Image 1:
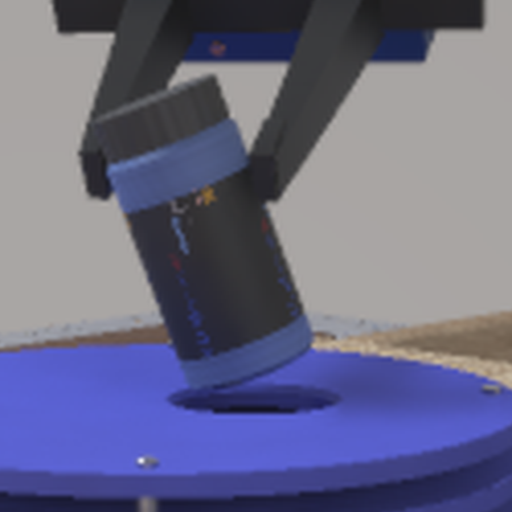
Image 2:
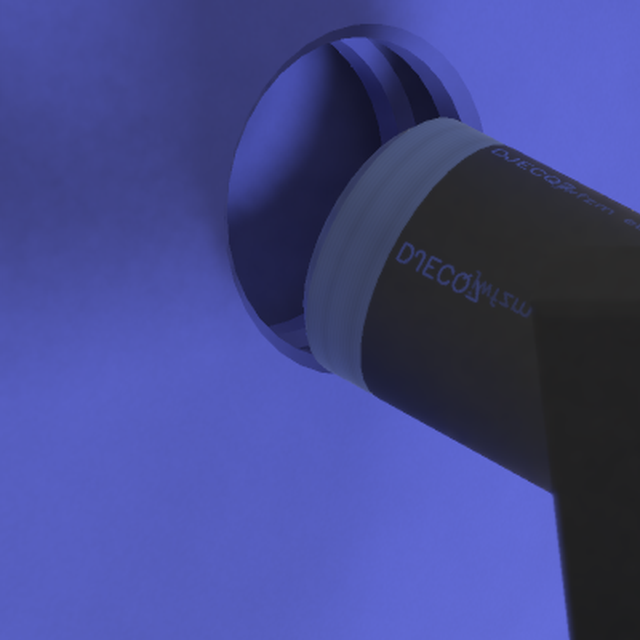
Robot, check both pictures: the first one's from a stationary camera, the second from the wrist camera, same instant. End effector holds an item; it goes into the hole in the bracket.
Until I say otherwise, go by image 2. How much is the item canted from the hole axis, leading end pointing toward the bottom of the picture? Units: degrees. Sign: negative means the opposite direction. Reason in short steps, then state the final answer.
Leading end at (386, 241)
10 mm back along its center line: (449, 275)
If it were straight, that would be at (443, 257)
The difference has a component of 16.0 px toward the bottom of the picture
At about 7.53 px/mm, that's 16.0 / 7.53 = 2.1 mm
Its tail end leans asin(2.1 / 10) = 12° that way, so its leading end points toward the top of the picture
Answer: -12
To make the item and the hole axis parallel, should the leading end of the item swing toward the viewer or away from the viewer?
Away
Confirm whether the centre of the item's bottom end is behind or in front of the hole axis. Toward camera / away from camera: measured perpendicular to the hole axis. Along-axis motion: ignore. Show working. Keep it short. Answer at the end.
Image 2: leading end at (386, 241), hole at (372, 205)
Image 1: leading end at (253, 368), hole at (253, 398)
Let g be the gap along the axis, d the offset away from image 2's camera, and s the offset downward in image 2
s ≈ 4.3 mm
In image 2 it looks 2.9 mm out along the axis: 0.72 g + 0.7 d - 0.01 s = 2.9
In image 1 it looks 8.5 mm out along the axis: 0.98 g - 0.12 d + 0.13 s = 8.5
Solving: g = 7.7 mm, d = -3.7 mm
Answer: In front
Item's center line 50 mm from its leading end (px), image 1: (191, 200)
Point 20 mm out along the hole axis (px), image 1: (254, 327)
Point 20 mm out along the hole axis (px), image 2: (482, 234)
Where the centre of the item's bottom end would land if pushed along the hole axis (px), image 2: (345, 230)
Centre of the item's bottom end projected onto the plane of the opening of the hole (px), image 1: (253, 394)
